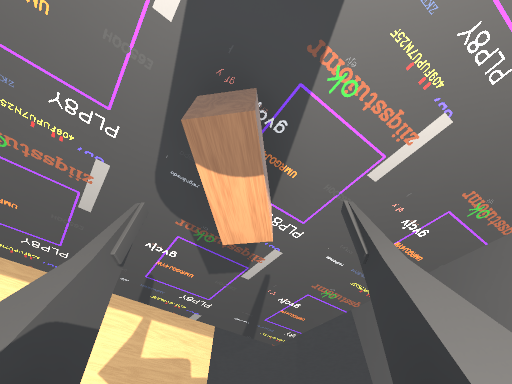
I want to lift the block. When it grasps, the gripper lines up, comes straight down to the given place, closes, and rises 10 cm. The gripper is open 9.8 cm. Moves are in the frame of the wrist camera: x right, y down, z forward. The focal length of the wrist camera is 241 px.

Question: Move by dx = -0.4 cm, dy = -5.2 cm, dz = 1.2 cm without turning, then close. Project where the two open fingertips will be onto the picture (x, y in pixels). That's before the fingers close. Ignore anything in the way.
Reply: (148, 113) and (326, 109)

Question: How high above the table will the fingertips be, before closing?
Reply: 2.5 cm

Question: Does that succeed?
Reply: Yes

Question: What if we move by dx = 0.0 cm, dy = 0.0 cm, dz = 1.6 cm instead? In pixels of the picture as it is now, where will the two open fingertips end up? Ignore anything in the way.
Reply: (159, 205) and (331, 204)

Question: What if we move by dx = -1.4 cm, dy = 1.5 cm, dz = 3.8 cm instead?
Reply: (151, 226) and (299, 225)
